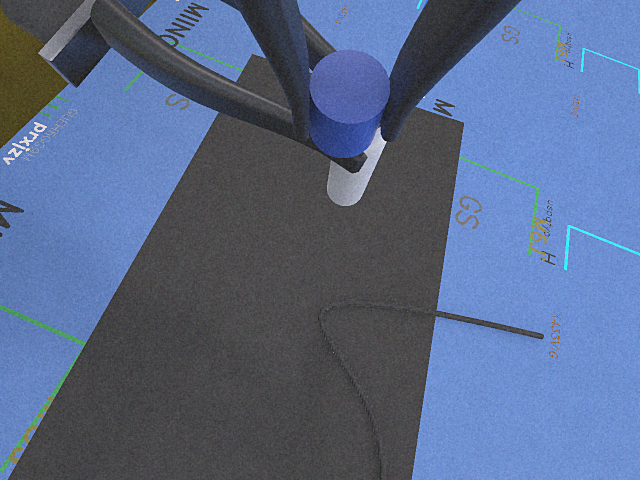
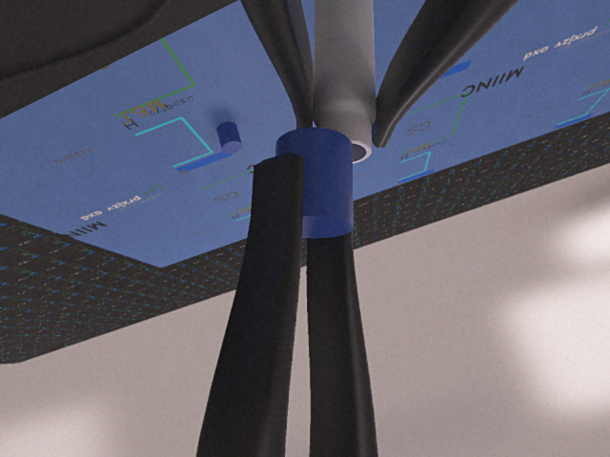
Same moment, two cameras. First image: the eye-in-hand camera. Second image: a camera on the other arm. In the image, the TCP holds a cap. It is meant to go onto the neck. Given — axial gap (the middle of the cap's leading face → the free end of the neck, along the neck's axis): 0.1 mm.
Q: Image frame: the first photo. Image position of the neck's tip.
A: (367, 112)
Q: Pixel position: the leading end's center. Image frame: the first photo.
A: (342, 127)
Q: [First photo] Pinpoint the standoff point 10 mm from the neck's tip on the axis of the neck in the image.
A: (371, 98)
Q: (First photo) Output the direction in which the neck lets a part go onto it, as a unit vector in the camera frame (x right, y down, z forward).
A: [-0.03, 0.18, 0.98]
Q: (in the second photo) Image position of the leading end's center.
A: (313, 146)
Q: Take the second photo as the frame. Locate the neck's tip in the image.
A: (344, 153)
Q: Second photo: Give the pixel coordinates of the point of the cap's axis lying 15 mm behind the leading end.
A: (313, 189)
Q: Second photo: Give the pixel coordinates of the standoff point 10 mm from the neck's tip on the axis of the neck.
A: (344, 180)
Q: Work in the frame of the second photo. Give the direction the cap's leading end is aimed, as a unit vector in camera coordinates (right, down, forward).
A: [0.02, -0.96, 0.27]
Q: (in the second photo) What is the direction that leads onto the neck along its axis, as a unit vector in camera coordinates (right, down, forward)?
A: [0.02, -0.96, 0.27]
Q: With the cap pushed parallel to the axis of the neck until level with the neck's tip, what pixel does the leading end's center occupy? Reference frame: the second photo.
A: (313, 146)
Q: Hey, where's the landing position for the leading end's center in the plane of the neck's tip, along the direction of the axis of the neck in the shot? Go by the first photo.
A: (342, 127)
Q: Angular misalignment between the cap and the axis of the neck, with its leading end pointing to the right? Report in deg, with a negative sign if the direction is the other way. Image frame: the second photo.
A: 0
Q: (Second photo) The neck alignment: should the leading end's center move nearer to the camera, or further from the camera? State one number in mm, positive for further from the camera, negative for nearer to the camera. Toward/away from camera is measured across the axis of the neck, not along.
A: 5.4
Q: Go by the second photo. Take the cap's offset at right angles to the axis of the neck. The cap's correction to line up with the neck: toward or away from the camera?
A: Away
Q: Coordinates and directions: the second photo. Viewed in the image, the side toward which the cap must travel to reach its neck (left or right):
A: Right
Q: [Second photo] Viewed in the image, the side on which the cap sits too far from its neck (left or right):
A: Left
